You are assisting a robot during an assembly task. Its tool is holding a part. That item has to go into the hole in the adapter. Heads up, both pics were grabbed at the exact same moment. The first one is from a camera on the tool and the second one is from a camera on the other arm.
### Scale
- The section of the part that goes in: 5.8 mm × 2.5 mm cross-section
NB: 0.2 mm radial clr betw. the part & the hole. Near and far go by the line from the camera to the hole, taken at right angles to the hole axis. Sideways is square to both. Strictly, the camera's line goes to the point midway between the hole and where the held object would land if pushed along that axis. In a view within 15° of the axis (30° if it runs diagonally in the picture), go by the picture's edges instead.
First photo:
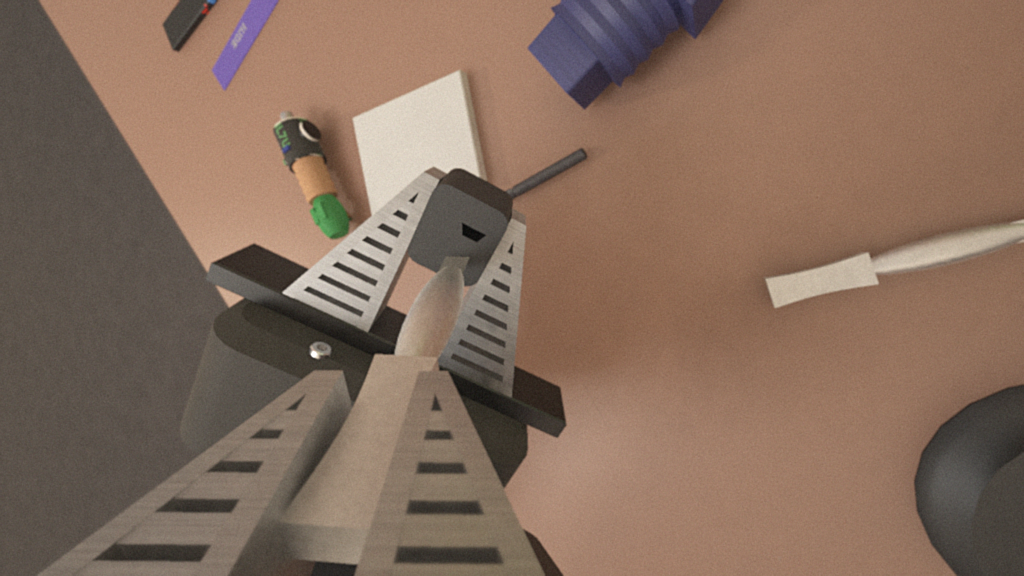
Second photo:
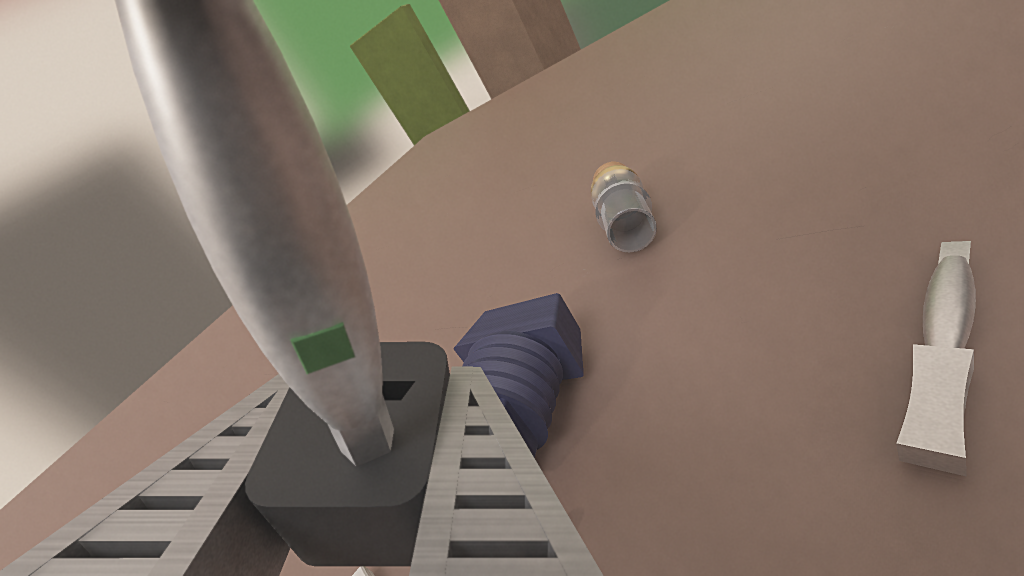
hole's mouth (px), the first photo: (471, 233)
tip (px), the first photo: (458, 261)
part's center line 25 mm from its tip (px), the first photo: (433, 315)
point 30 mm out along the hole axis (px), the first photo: (444, 296)
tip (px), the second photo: (371, 450)
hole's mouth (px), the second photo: (387, 390)
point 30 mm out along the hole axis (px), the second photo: (312, 152)
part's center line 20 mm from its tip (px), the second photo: (315, 314)
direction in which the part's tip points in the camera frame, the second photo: [0.02, 0.77, 0.64]
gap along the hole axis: 0.1 mm
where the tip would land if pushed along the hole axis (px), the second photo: (371, 451)
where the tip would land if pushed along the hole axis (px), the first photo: (458, 260)

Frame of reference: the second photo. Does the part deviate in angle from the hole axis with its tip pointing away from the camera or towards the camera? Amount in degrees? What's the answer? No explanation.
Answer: 0.0°

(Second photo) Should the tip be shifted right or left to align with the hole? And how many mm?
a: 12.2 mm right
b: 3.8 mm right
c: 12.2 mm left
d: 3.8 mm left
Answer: b

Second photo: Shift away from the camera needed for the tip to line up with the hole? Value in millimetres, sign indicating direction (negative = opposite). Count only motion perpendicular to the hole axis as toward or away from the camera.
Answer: 7.0

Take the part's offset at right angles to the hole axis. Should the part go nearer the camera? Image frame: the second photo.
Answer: No

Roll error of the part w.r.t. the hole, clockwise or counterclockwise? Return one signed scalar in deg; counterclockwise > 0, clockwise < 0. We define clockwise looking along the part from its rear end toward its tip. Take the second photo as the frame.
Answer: 27.7

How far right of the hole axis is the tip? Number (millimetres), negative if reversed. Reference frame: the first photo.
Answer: -0.3

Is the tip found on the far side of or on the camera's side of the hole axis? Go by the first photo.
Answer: far side

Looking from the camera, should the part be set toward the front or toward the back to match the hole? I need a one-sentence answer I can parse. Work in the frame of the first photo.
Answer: It should be set toward the front.
